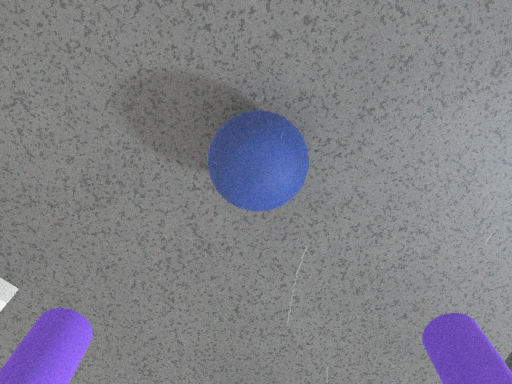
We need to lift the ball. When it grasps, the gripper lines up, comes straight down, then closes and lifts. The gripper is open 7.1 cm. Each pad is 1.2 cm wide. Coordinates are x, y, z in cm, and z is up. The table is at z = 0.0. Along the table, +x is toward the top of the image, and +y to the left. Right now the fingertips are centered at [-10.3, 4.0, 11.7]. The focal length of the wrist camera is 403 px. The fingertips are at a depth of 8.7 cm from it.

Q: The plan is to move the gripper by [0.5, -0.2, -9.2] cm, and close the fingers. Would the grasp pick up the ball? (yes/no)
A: yes

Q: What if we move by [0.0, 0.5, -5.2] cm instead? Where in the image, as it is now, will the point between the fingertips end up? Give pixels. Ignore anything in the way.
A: [243, 221]

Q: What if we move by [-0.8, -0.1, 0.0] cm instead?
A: [261, 359]

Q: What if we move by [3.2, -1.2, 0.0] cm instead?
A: [322, 196]

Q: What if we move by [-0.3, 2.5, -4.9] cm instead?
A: [183, 231]

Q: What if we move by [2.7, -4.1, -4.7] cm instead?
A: [397, 147]
